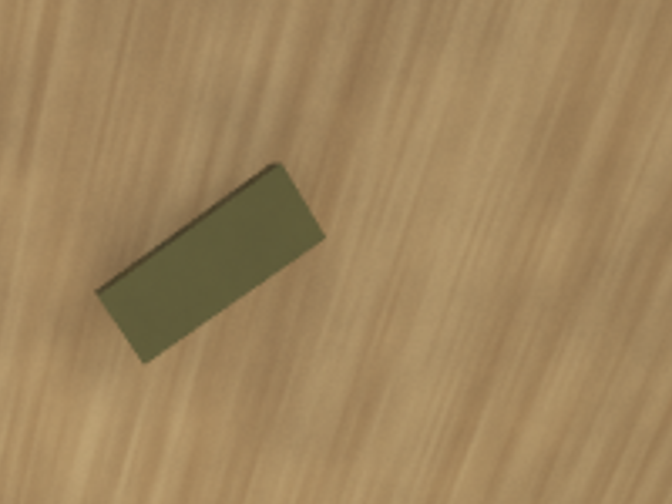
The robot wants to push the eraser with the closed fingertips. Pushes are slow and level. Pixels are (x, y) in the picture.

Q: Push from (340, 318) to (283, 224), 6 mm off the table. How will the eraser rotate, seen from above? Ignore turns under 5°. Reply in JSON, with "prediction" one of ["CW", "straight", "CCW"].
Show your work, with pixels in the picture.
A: In the picture, it goes mostly up.
The center of mass is at (206, 265).
The push's line passes right of the center of mass.
Pushing up, right of the center of mass, turns it counterclockwise.
Answer: {"prediction": "CCW"}
